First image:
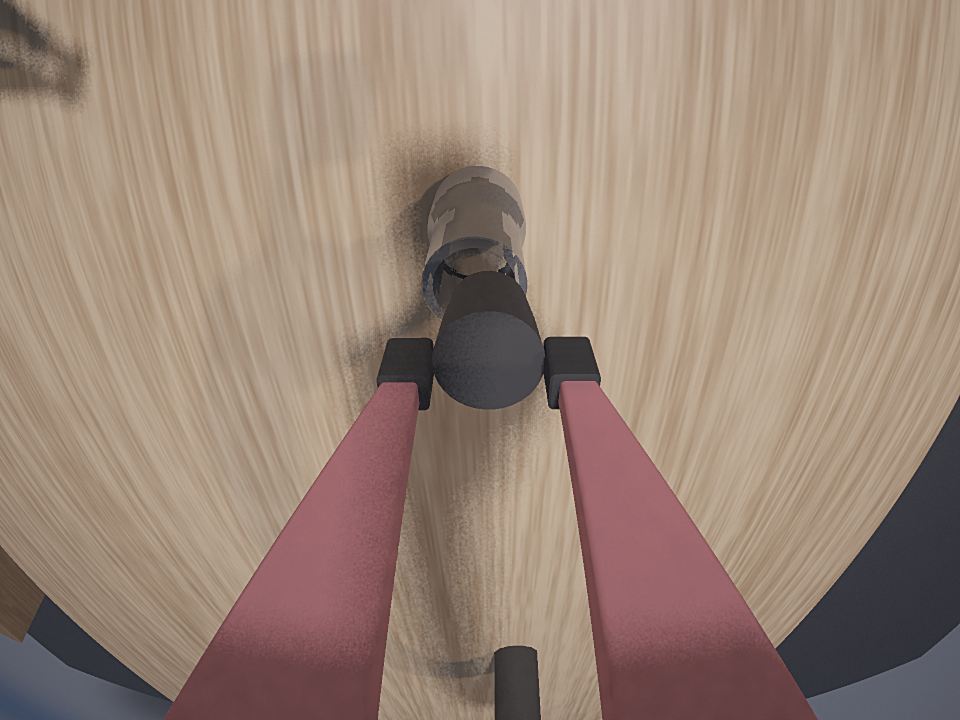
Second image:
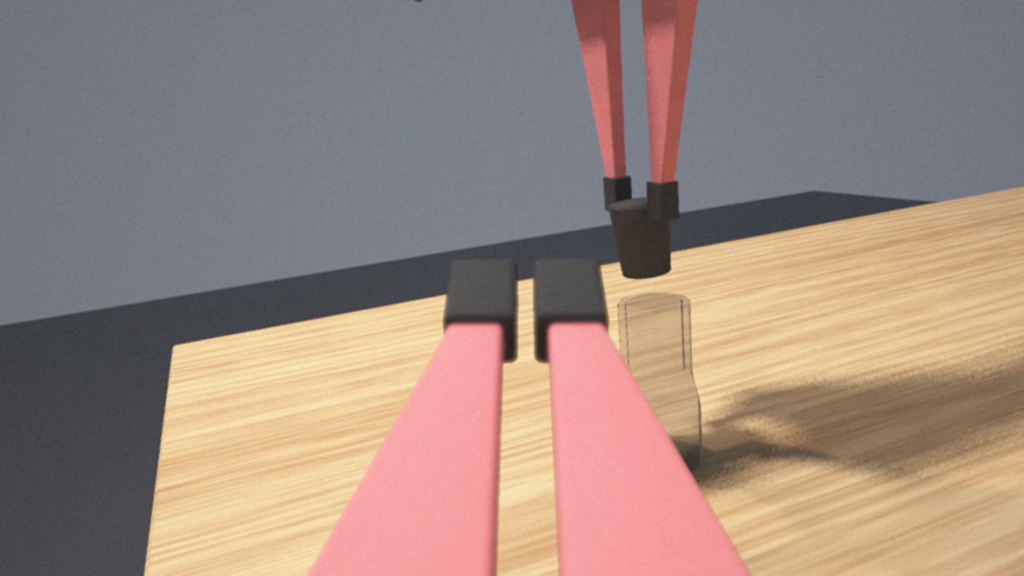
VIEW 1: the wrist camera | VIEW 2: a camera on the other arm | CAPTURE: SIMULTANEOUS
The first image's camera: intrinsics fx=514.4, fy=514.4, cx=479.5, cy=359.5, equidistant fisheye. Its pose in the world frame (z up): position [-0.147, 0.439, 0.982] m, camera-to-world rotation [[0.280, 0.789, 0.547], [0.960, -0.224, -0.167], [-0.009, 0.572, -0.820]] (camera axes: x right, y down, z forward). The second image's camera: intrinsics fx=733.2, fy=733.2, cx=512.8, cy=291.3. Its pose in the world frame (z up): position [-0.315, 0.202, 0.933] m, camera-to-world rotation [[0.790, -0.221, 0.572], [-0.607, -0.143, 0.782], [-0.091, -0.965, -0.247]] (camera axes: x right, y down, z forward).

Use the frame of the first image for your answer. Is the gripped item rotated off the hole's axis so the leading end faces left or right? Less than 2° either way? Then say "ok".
ok
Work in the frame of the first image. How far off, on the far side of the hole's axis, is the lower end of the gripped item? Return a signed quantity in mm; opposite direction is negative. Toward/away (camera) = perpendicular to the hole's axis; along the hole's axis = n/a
-0.2
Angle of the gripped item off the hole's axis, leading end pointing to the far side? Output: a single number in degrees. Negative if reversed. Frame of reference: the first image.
5.0
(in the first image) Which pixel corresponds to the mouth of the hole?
[474, 286]
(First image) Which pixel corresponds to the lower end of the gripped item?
[488, 306]
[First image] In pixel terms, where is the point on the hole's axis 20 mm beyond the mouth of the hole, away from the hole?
[472, 320]
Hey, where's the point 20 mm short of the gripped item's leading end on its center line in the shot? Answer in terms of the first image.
[488, 340]
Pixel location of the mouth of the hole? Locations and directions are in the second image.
[653, 301]
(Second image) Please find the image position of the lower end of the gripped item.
[646, 271]
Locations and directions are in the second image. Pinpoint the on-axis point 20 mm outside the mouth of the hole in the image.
[651, 257]
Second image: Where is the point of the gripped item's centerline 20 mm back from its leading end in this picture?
[641, 227]
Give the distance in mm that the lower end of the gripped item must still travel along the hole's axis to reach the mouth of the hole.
12.9 mm
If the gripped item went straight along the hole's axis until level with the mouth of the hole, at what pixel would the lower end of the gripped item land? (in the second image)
[647, 299]
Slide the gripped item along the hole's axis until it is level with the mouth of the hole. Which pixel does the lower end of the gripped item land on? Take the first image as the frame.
[488, 286]
